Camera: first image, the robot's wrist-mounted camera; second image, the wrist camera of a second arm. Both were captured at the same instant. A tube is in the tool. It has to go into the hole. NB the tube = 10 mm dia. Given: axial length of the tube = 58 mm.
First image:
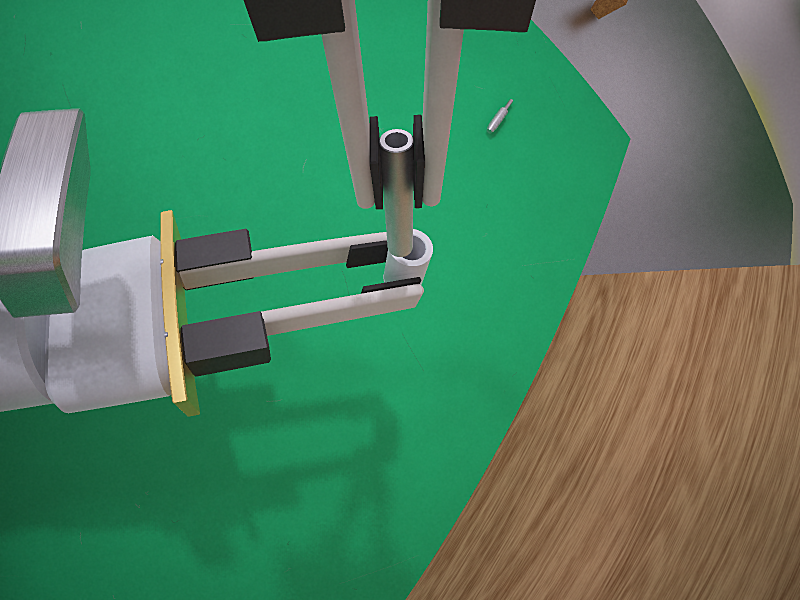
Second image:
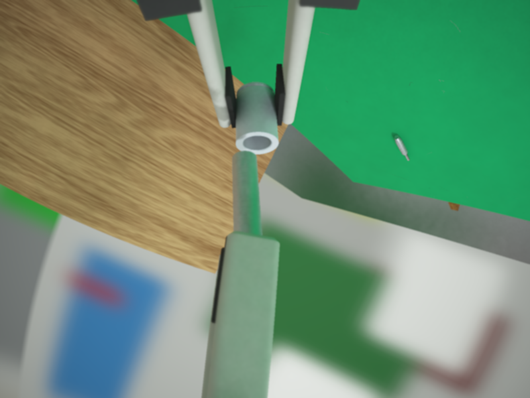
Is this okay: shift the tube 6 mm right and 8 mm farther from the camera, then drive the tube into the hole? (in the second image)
No. Swing the tube's back end 7.7 deg farther from the camera, pivoting on its tip. Then make that move, and push it straight in.
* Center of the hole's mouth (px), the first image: (411, 246)
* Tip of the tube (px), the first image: (400, 246)
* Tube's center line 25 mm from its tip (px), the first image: (398, 208)
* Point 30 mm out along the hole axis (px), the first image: (422, 204)
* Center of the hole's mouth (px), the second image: (257, 143)
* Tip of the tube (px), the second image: (244, 158)
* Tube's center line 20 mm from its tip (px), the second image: (246, 202)
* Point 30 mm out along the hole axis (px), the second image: (259, 207)
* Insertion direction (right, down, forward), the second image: [-0.04, -0.94, 0.34]
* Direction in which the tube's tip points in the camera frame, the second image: [-0.07, -0.88, 0.46]
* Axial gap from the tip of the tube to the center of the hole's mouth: 11 mm
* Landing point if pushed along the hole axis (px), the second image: (244, 134)
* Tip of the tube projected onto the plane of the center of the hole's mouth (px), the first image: (397, 260)
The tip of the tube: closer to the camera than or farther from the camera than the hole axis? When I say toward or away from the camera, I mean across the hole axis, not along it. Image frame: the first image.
Closer
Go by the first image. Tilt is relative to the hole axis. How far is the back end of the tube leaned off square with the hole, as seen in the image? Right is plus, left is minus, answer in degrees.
-7.5°
